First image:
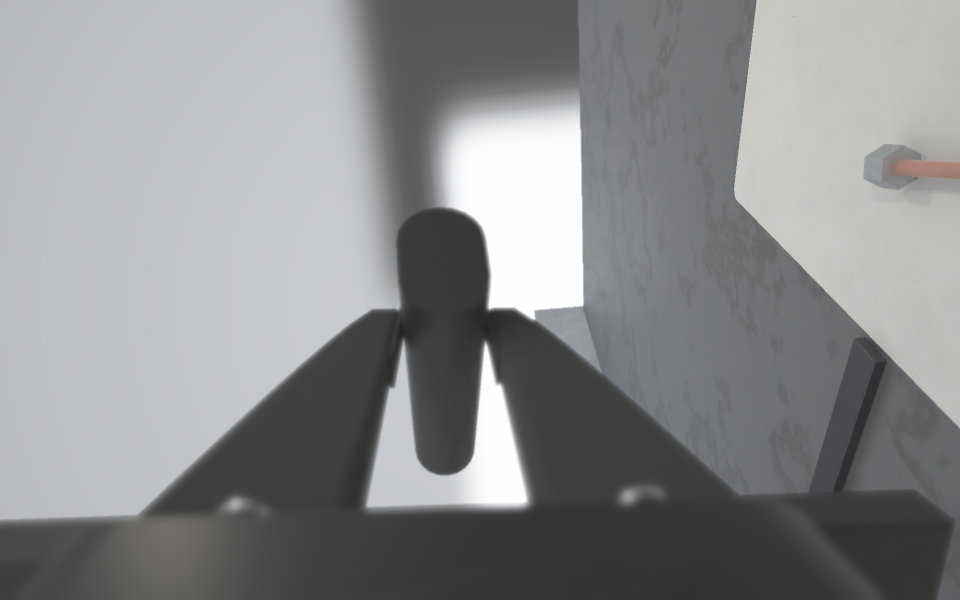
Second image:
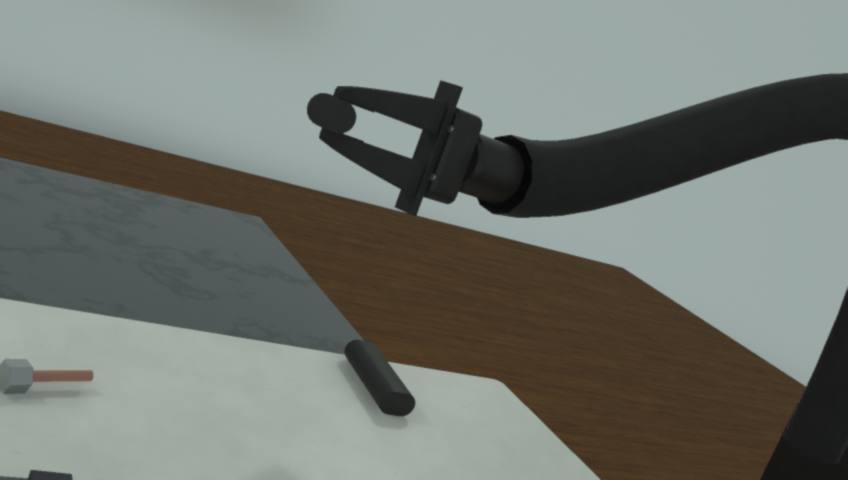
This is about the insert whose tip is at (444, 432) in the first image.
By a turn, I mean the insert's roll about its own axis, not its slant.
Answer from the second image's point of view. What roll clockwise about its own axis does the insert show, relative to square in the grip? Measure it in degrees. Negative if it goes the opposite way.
3
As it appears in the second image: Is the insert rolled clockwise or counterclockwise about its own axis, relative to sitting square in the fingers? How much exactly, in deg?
Clockwise, 3°
